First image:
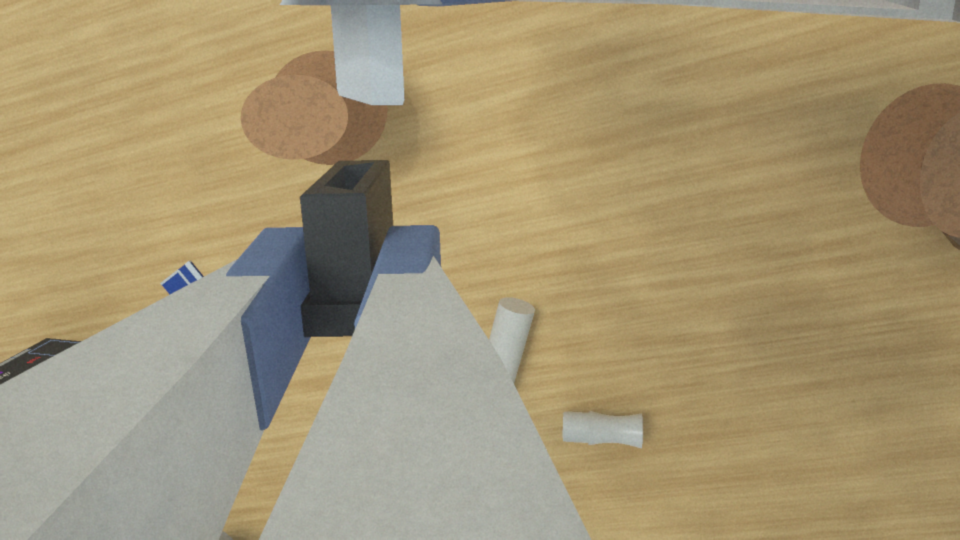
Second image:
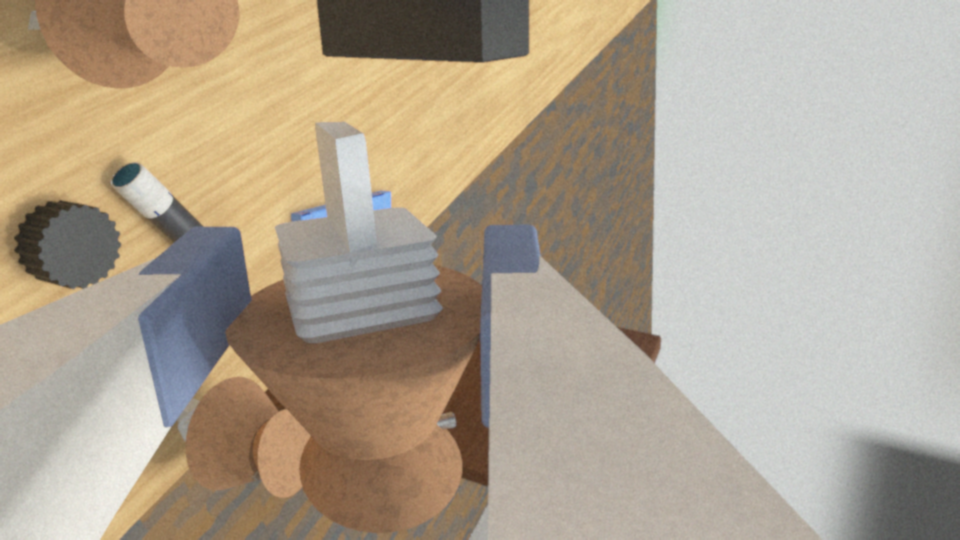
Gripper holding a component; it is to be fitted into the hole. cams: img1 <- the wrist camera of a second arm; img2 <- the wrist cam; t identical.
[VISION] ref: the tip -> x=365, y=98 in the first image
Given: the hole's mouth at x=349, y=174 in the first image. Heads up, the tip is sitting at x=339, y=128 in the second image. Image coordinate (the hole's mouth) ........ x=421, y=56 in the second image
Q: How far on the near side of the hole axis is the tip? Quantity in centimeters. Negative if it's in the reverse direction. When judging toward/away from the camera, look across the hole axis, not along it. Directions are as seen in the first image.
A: -1.86
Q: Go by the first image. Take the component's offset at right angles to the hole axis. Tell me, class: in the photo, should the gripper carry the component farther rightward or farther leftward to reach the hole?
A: It should carry it farther leftward.
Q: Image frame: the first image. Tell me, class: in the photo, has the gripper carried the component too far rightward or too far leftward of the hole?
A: It has carried it too far rightward.
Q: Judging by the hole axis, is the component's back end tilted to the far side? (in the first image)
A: No
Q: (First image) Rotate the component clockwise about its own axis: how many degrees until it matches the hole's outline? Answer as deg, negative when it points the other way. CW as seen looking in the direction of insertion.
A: 32.4
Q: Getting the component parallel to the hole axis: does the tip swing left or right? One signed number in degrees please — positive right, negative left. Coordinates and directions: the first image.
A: 0.3
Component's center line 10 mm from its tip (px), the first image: x=362, y=48
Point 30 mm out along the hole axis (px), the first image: x=335, y=5
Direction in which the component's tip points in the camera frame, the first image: [0.00, 0.93, 0.37]
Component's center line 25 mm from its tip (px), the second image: x=356, y=265
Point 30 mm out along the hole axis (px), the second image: x=432, y=244
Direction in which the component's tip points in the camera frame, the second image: [-0.05, -0.94, -0.34]
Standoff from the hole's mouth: 1.23 cm
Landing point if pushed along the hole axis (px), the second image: x=331, y=54
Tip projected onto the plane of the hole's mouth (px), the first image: x=370, y=157
